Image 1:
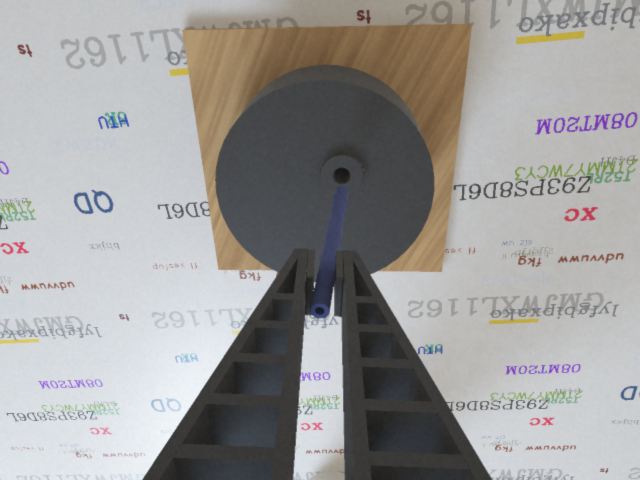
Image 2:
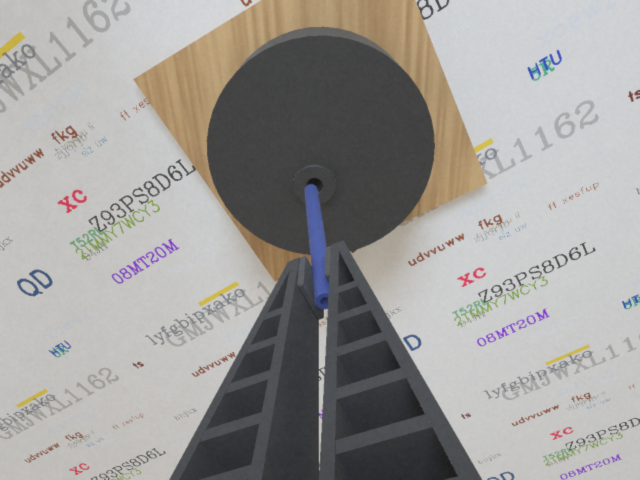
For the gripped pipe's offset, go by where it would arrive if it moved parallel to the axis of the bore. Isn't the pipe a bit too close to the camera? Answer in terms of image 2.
Yes
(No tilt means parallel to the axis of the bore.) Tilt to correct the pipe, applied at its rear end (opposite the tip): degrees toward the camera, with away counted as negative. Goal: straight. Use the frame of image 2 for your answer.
-1.5°
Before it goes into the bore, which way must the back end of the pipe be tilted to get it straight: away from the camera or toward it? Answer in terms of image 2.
The back end must be tilted 1.5° away from the camera.
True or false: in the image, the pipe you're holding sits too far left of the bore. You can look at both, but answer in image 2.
True
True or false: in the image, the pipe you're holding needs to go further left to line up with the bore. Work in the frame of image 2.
False
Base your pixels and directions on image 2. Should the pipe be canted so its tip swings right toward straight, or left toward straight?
Right
